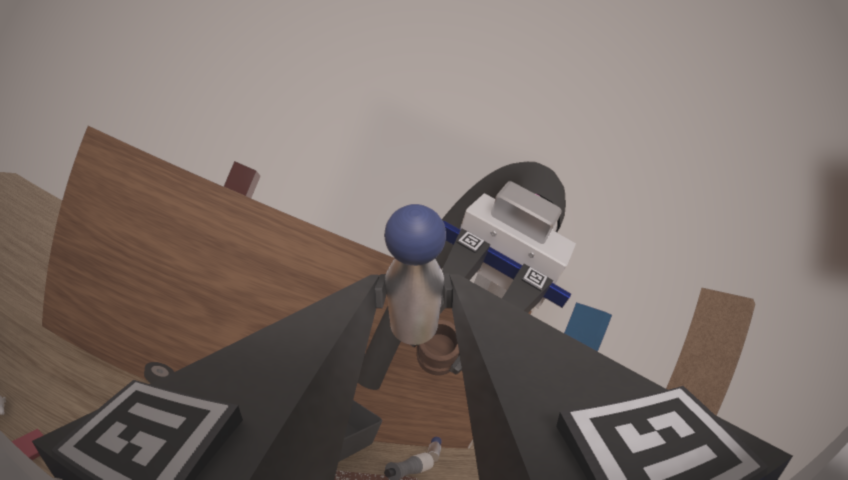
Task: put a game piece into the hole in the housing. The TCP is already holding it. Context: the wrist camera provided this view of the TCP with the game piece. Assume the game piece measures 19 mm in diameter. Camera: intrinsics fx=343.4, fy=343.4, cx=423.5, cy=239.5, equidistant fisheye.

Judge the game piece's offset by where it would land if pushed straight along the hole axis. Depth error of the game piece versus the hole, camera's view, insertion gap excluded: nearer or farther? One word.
nearer
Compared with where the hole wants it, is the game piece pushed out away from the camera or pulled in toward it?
Pulled in
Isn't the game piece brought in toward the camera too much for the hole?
Yes
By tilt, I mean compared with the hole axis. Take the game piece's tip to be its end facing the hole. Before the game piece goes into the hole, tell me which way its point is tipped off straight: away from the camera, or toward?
Toward
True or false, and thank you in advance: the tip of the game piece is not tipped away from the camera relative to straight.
True
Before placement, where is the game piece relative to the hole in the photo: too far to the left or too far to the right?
It's too far to the left.
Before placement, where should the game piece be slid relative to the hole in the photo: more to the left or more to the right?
It should be slid more to the right.
